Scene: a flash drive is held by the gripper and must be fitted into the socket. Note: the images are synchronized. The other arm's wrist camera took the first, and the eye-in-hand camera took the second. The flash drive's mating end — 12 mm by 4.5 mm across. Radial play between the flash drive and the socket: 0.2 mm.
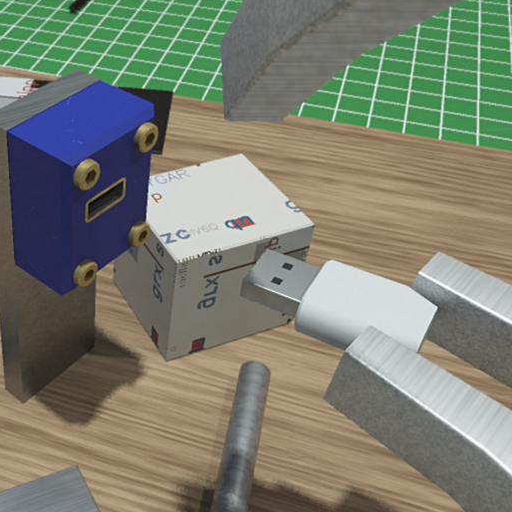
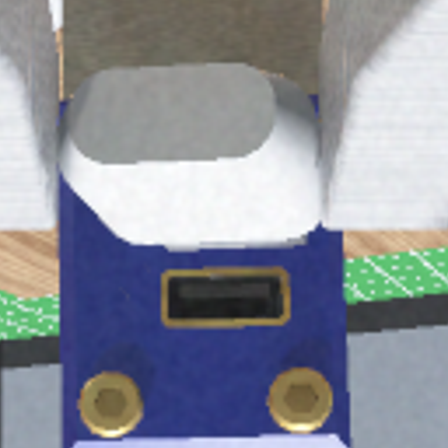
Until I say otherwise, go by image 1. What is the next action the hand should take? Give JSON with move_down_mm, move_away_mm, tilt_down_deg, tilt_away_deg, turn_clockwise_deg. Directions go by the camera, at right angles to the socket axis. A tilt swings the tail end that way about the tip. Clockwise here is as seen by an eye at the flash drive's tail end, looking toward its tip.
{"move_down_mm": 1.6, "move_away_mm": 1.6, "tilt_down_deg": 8, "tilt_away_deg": -5, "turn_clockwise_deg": -1}

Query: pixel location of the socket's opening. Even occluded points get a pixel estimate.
(105, 199)

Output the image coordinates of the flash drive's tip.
(253, 272)

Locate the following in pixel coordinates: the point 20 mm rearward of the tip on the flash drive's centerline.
(353, 309)

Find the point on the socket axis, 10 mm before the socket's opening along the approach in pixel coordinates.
(139, 218)

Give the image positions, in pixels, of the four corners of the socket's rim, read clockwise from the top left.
(87, 203), (123, 179), (122, 196), (87, 220)

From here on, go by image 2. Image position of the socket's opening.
(225, 297)

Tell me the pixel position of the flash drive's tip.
(236, 222)

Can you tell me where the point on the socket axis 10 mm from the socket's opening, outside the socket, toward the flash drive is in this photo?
(227, 276)

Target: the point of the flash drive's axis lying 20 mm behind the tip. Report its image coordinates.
(200, 162)

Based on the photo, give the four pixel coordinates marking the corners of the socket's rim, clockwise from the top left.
(167, 276), (281, 273), (283, 318), (168, 321)

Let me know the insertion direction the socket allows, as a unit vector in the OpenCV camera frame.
[0.00, 0.12, 0.99]

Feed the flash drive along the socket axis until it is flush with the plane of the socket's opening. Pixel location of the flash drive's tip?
(225, 318)

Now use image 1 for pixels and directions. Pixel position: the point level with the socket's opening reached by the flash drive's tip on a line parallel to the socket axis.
(106, 191)
